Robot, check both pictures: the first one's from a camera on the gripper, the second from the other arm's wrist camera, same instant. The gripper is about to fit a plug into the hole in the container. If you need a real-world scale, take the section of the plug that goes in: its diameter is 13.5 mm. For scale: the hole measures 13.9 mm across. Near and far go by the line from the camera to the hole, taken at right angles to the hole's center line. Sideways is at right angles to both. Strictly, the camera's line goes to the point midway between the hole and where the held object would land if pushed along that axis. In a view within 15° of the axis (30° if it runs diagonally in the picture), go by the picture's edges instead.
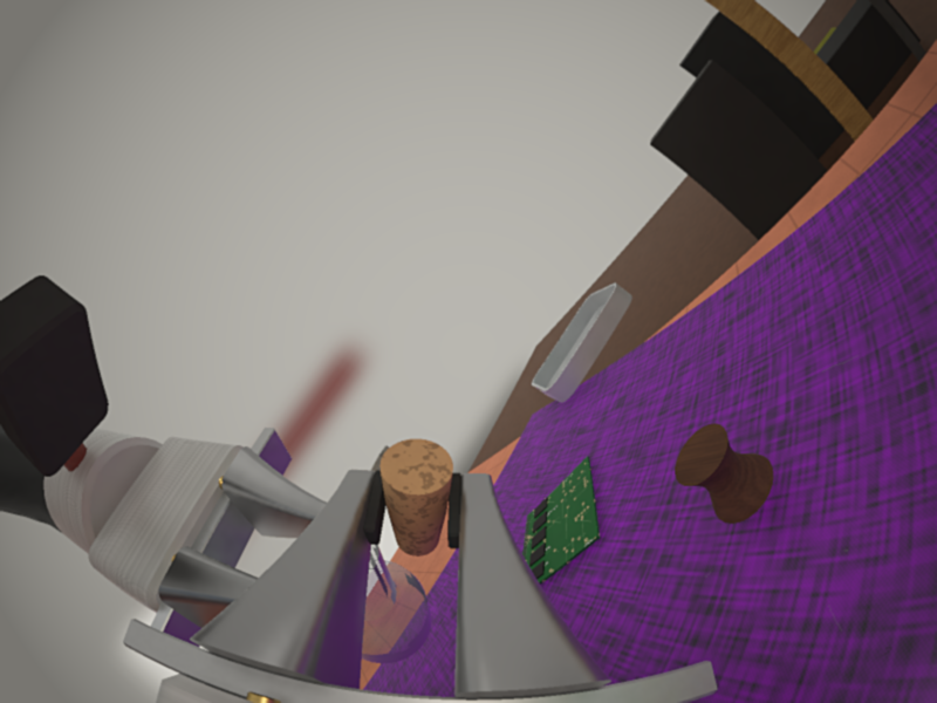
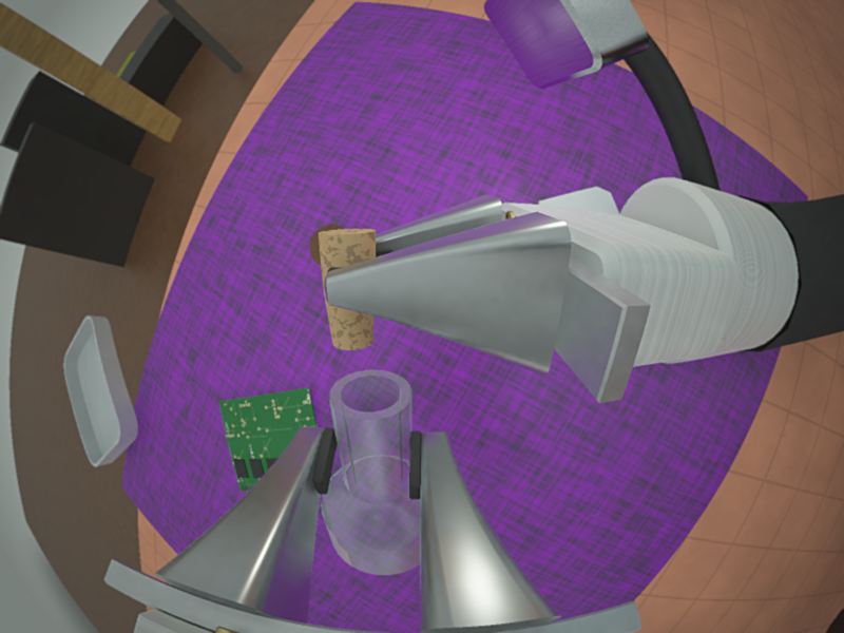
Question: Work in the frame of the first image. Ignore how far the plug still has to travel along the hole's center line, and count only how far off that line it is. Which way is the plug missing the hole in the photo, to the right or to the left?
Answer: It's missing it to the right.
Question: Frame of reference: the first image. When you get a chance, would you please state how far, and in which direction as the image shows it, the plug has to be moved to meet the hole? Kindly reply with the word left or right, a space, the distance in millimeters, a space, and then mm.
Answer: left 19 mm
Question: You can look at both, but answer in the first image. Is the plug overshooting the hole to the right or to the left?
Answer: right
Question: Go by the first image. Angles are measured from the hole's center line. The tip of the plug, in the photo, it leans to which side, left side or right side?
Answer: left
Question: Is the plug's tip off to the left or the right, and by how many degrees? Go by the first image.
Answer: The left, 5°
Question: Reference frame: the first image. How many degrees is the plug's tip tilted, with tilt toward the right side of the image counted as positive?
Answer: -5°
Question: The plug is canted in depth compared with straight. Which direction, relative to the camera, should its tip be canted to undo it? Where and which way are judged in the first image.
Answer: Toward the camera
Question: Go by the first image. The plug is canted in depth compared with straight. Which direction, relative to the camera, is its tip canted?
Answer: Away from the camera
